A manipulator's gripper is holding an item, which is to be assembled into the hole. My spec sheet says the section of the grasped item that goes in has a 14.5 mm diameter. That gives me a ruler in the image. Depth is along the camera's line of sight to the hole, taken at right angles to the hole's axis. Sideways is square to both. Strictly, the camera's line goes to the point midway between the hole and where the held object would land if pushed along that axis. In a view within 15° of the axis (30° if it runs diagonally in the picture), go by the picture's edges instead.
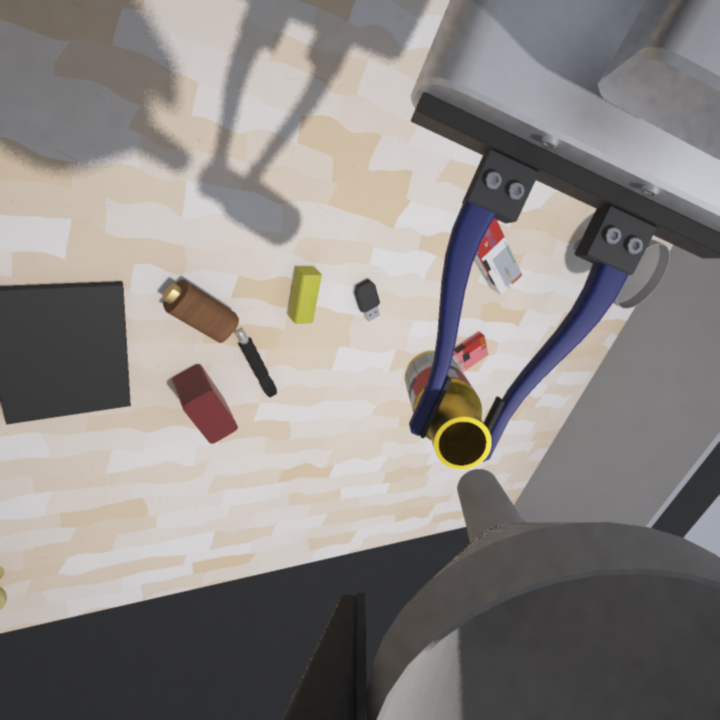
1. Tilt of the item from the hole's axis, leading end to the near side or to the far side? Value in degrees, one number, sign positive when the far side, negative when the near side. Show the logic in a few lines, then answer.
If it were straight, the item would be seen about 31° from end-on
It's seen about 31° from end-on
Its rear end leans 31 - 31 = 0°
Answer: 0
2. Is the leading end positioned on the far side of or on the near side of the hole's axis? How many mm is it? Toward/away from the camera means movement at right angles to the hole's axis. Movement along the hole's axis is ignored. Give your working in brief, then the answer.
Leading end at (477, 487), hole at (462, 443)
Gap along the axis ≈ 26.0 mm
Pushed straight in, it lands at (460, 448)
Its miss has a component of 3.1 px to the far side
Scale that way ≈ 2.77 px/mm
Offset = 3.1 / 2.77 = 1.1 mm
Answer: far side, 1.1 mm
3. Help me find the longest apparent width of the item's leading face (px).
41 px
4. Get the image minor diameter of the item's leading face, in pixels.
36 px
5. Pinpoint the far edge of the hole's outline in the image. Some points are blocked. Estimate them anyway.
(471, 463)
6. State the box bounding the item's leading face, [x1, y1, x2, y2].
[457, 468, 498, 505]
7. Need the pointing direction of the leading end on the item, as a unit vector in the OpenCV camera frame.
[0.00, -0.27, 0.96]
